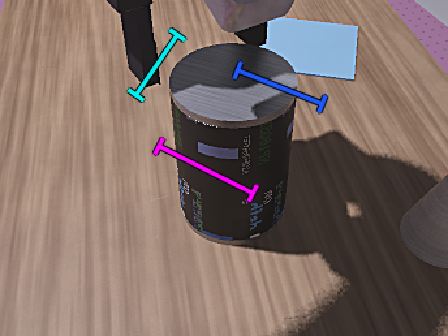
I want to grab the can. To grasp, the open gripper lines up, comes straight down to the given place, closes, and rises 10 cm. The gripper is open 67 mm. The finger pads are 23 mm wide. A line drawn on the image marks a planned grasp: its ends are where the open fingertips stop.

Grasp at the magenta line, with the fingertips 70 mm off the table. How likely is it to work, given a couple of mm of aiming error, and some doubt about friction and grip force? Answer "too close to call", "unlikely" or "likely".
unlikely
